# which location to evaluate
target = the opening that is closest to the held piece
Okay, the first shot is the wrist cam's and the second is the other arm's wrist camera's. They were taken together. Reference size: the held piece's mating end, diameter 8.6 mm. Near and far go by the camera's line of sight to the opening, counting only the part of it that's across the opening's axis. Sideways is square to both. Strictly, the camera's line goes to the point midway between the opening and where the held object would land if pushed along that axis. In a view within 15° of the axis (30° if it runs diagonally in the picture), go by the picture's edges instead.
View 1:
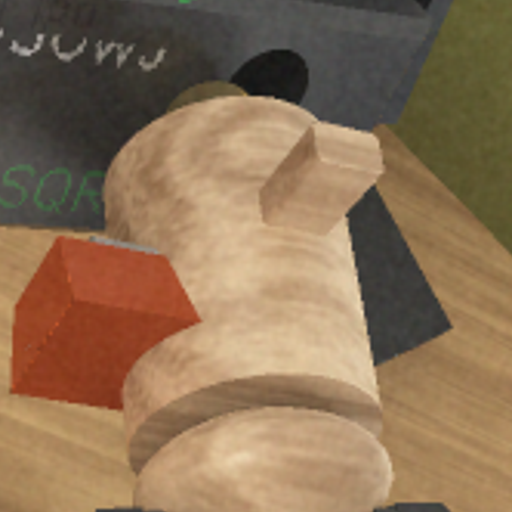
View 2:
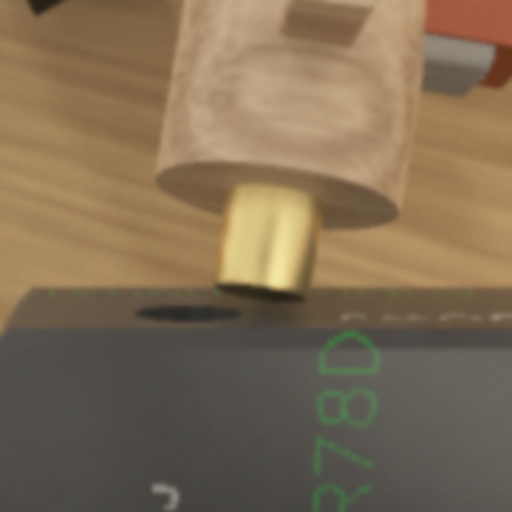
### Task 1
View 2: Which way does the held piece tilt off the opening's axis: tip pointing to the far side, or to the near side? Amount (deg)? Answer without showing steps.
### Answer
17.6° to the near side
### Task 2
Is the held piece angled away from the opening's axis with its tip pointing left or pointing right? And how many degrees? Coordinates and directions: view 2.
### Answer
8.1° left
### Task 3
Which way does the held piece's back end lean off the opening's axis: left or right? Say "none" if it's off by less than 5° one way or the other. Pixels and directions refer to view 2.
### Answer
Right
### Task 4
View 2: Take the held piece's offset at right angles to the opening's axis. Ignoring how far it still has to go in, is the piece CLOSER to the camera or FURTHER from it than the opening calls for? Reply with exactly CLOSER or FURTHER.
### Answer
FURTHER
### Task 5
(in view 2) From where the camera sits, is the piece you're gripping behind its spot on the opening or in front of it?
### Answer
Behind
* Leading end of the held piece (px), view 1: (207, 113)
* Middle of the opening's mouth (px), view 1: (264, 93)
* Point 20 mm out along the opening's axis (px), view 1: (354, 213)
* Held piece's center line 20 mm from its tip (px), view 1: (230, 280)
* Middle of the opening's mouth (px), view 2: (188, 313)
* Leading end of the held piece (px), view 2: (260, 292)
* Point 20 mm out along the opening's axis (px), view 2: (191, 71)
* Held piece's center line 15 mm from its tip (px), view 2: (288, 125)
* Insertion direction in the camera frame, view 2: [0.00, 0.96, 0.28]
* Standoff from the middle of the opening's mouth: 1.5 mm
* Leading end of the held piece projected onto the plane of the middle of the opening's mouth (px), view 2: (259, 309)
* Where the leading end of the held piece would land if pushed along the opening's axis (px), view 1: (201, 104)
